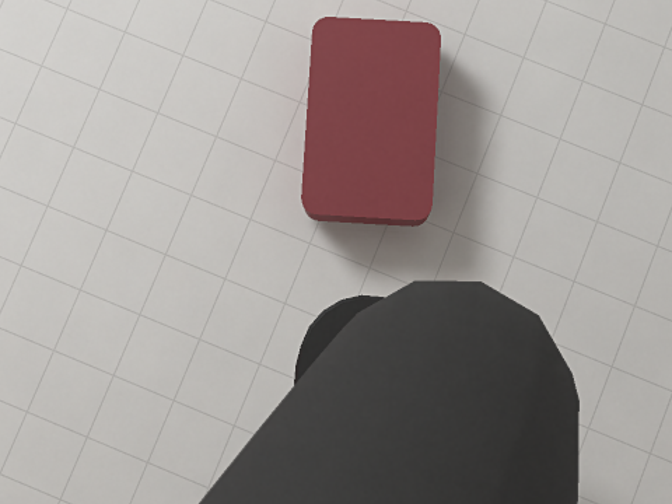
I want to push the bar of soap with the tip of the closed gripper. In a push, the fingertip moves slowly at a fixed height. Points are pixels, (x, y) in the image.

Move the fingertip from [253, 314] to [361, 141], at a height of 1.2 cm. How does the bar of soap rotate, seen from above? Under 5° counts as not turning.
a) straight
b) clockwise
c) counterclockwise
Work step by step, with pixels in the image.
In the image, it goes mostly up.
The center of mass is at [371, 122].
The push's line passes through the center of mass.
Pushing up, through the center of mass, slides it with almost no turn.
Answer: a
